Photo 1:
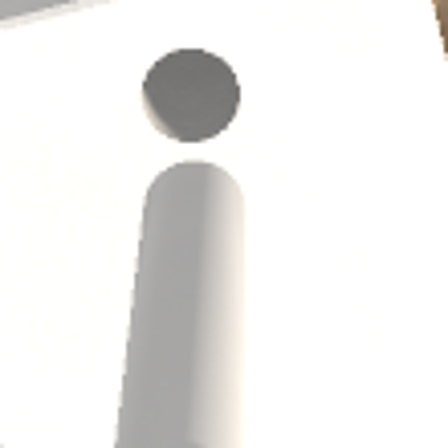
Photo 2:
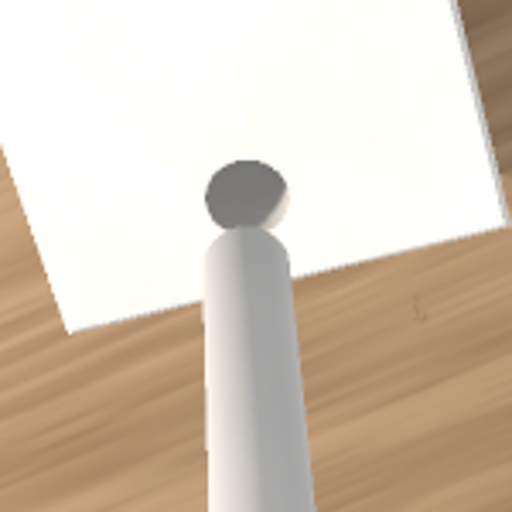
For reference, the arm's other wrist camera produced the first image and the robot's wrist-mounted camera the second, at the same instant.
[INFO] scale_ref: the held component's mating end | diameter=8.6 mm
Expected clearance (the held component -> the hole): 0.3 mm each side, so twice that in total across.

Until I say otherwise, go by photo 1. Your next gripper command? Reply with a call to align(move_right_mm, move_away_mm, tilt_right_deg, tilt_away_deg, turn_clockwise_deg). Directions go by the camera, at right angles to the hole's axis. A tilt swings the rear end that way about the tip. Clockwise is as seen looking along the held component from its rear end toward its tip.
align(0.1, -2.9, 2, 2, 0)
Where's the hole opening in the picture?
(190, 95)
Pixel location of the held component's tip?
(195, 205)
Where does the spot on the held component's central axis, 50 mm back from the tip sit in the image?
(180, 443)
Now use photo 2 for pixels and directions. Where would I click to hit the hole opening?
(247, 198)
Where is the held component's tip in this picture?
(245, 261)
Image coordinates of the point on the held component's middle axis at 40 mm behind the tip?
(260, 483)
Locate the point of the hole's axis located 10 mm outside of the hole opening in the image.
(247, 237)
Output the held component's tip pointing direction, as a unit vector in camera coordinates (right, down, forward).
[-0.11, -0.45, 0.89]
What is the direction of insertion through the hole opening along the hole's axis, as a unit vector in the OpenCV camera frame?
[-0.08, -0.43, 0.90]
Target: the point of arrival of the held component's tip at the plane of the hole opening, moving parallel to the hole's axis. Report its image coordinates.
(246, 173)
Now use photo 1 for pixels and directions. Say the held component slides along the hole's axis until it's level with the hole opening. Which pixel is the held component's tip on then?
(191, 126)
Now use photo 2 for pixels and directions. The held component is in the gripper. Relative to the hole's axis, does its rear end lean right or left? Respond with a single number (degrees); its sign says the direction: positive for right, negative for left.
2
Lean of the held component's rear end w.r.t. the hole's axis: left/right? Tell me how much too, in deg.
right, 2 degrees
